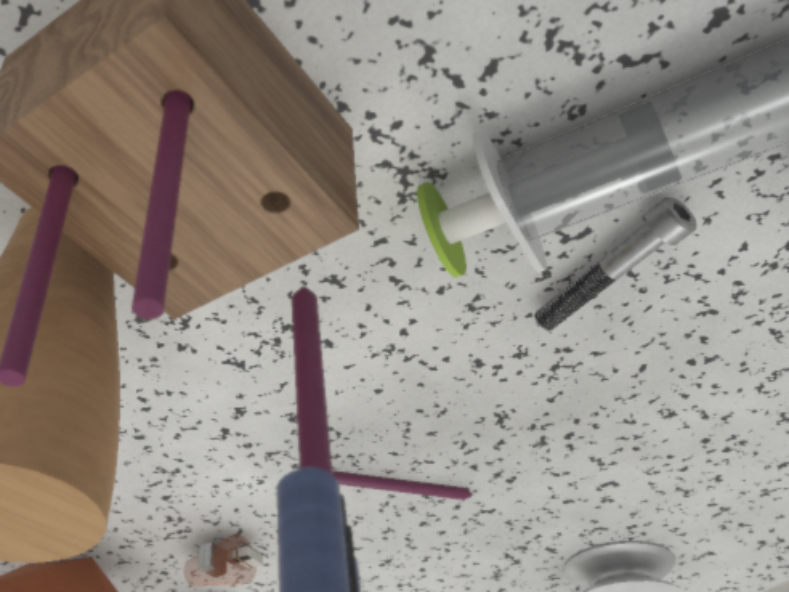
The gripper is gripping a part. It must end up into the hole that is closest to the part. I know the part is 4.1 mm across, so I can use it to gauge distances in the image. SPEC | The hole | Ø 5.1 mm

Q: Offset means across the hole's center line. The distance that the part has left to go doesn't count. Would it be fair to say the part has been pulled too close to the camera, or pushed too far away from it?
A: pulled

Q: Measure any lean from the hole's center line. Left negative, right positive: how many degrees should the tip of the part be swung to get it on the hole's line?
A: 2°

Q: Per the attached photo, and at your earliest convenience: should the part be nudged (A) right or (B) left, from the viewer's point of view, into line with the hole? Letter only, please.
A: B

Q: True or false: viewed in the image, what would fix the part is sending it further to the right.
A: False

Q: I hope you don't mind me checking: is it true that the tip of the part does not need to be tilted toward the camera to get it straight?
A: No

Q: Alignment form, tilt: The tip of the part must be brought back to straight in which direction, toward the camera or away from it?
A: The tip must be brought back 10° toward the camera.
